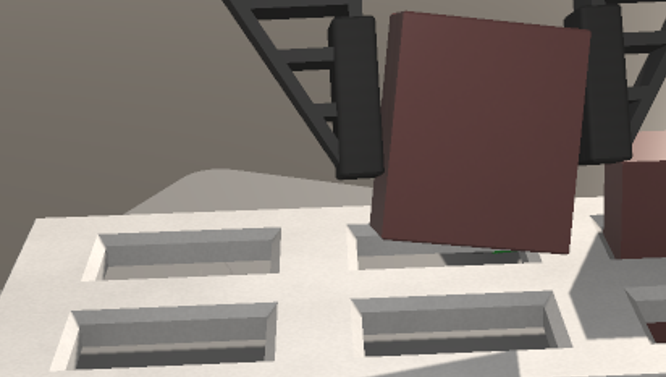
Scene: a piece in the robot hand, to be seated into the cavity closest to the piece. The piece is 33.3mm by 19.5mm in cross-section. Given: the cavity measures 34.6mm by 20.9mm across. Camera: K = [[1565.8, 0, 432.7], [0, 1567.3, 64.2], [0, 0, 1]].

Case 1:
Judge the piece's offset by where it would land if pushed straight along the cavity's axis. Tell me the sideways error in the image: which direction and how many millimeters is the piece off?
Right, 1.7 mm
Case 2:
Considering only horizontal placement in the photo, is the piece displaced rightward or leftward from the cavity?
It's displaced rightward.
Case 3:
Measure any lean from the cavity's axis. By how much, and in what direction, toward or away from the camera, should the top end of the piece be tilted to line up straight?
16° toward the camera
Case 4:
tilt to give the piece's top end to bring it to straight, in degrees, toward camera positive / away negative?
+16°
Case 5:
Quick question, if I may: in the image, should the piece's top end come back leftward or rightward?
It should come back 6° leftward.
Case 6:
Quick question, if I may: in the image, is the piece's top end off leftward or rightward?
It is off 6° rightward.
